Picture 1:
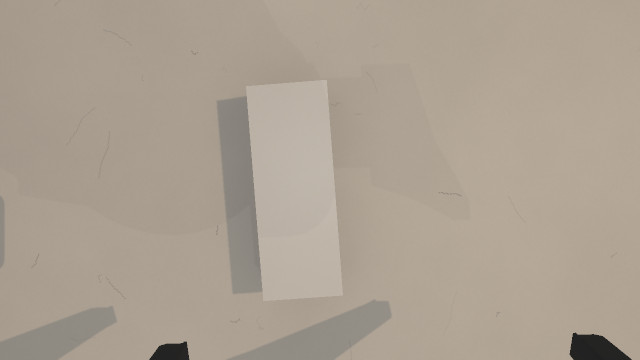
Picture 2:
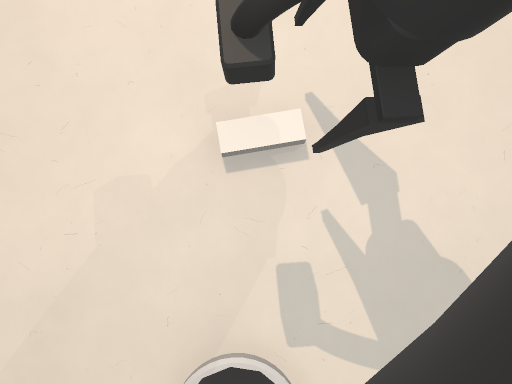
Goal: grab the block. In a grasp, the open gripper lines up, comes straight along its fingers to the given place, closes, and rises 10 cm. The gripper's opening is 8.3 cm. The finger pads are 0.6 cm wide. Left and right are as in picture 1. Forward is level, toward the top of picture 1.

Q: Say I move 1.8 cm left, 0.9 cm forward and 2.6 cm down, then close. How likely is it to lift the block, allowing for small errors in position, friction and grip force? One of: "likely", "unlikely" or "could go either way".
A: unlikely
